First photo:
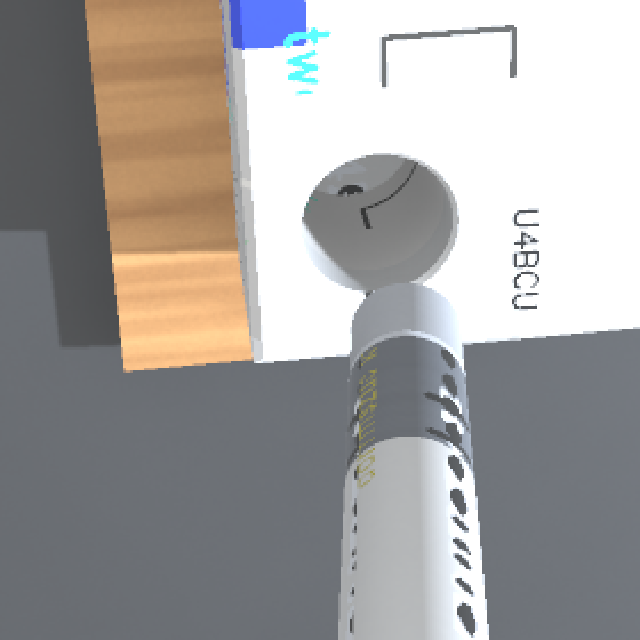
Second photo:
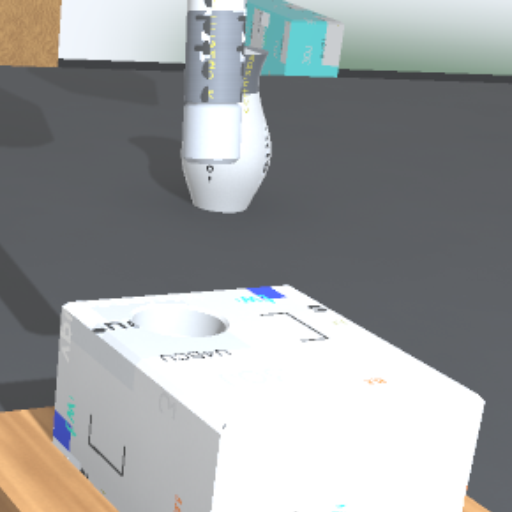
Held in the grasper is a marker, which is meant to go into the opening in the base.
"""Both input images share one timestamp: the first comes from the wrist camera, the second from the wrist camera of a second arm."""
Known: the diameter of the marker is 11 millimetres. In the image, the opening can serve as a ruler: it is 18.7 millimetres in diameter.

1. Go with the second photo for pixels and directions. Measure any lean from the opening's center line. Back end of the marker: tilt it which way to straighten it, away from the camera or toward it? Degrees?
Toward the camera, 7.8°

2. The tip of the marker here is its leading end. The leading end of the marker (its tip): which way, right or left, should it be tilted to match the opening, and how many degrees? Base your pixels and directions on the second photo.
Left, 4.1°

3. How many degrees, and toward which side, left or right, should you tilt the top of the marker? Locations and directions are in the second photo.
4.1 degrees, right

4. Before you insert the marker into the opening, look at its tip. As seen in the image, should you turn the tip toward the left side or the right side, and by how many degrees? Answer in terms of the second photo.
The left side, 4.1 degrees

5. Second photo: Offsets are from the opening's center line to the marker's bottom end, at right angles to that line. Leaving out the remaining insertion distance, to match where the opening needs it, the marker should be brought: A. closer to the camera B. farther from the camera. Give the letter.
A

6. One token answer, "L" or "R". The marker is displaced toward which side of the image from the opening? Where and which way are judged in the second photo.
R

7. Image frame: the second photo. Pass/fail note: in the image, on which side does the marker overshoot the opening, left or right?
Right
